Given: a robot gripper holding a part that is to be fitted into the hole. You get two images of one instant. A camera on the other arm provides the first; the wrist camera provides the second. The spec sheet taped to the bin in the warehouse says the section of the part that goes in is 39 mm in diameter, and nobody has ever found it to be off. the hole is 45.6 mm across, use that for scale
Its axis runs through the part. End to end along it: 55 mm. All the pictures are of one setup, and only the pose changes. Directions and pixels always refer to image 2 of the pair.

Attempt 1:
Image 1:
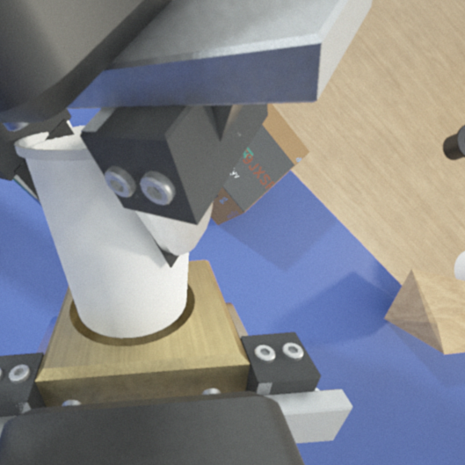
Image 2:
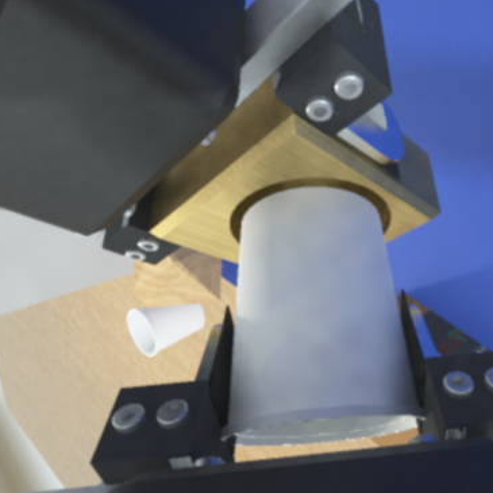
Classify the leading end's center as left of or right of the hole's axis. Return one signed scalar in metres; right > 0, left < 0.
0.000
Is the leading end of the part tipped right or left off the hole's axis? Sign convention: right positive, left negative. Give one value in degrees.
0.0
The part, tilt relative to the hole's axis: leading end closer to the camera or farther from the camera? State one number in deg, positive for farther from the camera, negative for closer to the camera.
0.0

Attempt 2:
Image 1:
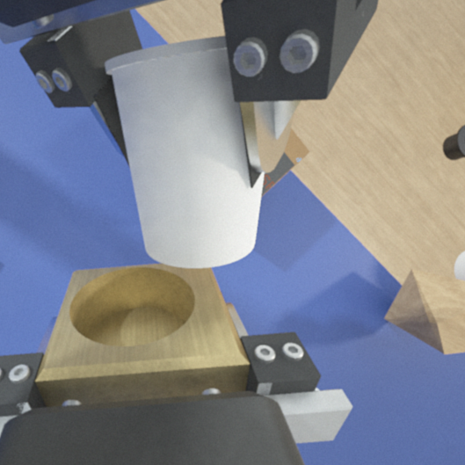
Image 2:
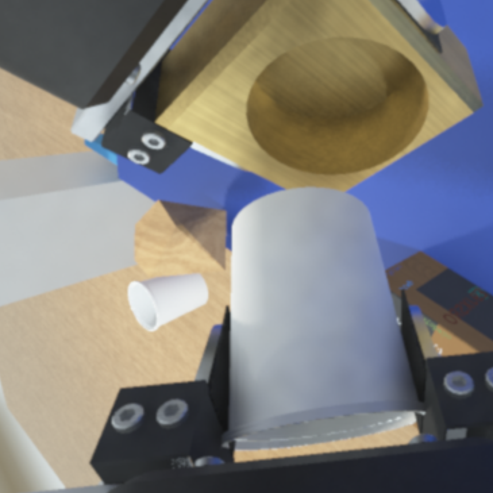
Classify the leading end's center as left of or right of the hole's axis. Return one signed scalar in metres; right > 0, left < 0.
-0.012
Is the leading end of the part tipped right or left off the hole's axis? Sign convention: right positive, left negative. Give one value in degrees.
-3.0
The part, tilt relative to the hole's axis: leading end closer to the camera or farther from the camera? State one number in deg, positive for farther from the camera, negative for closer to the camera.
-0.1

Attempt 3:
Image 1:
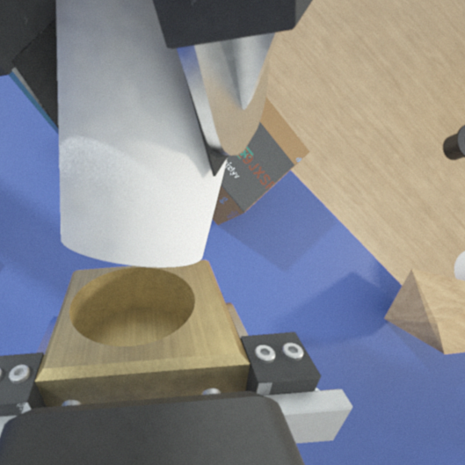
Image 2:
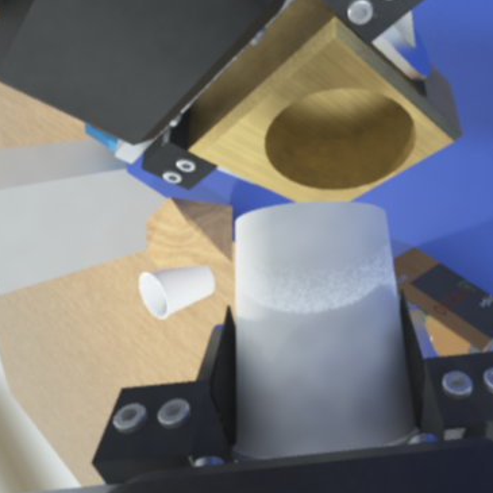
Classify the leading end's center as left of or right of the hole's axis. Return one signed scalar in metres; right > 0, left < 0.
-0.010
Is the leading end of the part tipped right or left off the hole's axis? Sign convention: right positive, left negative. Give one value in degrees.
0.7
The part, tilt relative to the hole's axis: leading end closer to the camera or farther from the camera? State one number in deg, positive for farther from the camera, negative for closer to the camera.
-17.9
